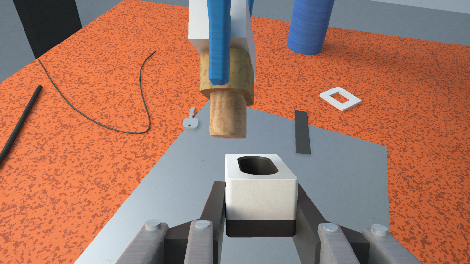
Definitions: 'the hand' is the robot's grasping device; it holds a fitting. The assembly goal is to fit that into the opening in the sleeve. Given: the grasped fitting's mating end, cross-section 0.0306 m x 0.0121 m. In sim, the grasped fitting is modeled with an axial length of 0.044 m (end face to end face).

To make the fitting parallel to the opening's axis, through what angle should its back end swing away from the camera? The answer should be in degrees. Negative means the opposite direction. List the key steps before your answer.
If it were straight, the fitting would be seen about 81° from end-on
It's seen about 93° from end-on
Its back end leans 93 - 81 = 12° farther from the camera, so its leading end points closer to the camera
So: -12
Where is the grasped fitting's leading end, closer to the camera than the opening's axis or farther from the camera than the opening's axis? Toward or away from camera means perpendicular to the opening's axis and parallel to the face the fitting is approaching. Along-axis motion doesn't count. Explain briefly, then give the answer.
Leading end at (229, 137), opening at (256, 164)
Gap along the axis ≈ 15.0 mm
Pushed straight in, it lands at (228, 173)
Its miss has a component of 9.8 px closer to the camera
Scale that way ≈ 0.59 px/mm
Offset = 9.8 / 0.59 = 16.6 mm
So: closer
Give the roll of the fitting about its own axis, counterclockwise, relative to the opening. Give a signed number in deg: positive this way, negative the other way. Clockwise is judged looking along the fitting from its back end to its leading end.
-10
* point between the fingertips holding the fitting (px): (233, 73)
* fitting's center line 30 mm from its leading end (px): (230, 63)
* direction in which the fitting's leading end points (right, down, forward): [-0.01, 1.00, -0.07]
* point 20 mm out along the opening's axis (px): (257, 121)
